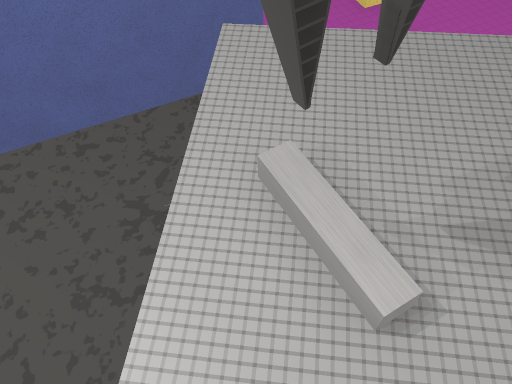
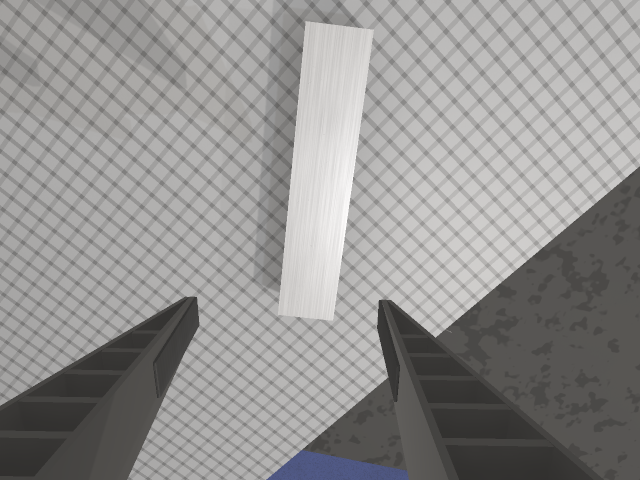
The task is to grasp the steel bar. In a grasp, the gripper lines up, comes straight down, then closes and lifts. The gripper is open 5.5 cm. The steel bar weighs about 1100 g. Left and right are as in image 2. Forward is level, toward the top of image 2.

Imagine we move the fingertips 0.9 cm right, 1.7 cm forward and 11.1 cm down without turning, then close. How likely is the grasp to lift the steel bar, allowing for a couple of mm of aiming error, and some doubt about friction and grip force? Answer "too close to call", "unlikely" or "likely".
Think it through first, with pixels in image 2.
Open fingertips: (269, 184) and (371, 186)
Their height above the table: 2.1 cm
Way in: clear.
The fingers overlap it by 0.7 cm from their tips.
Width at the pads: 3.2 cm
Once gripped, the pads press on it about 5° from head-on.
Weight: about 1100 g
Center of mass: (320, 182), 0.0 cm horizontally from the middle of where it's gripped
The pads can hold that.
Answer: likely
